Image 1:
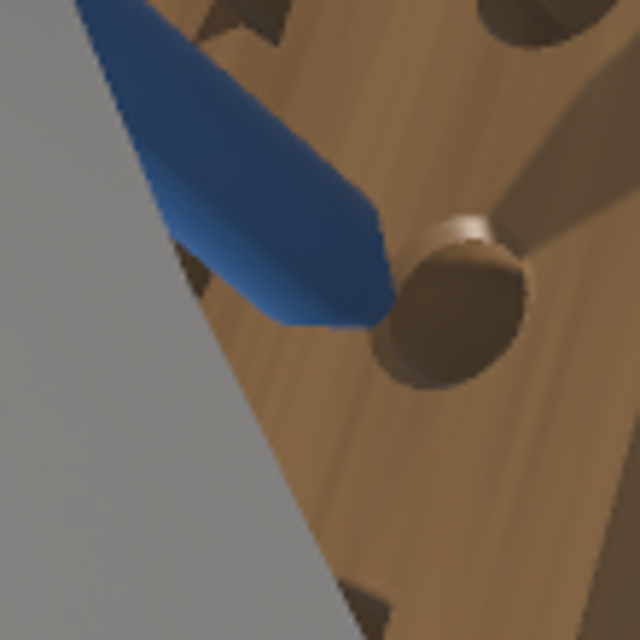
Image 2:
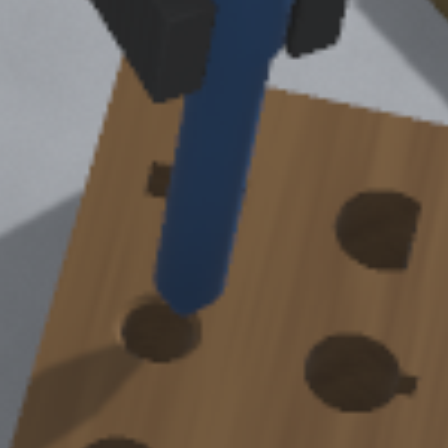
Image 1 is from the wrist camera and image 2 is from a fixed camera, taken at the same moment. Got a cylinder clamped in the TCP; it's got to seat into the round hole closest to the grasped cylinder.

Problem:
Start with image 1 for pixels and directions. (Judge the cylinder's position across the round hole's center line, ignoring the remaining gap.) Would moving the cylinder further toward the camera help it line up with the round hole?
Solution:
Yes
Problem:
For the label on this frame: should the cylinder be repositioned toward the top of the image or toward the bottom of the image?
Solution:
Top
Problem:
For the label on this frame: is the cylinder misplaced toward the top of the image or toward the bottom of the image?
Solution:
Bottom
